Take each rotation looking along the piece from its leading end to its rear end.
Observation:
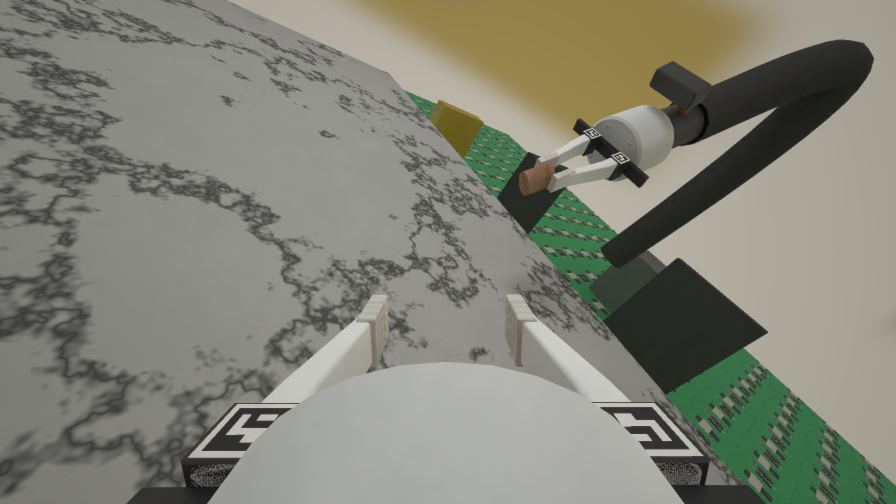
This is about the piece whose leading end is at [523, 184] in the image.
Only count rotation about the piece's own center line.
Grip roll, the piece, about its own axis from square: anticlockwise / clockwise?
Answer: anticlockwise
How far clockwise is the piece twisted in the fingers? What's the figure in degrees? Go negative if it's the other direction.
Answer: -28
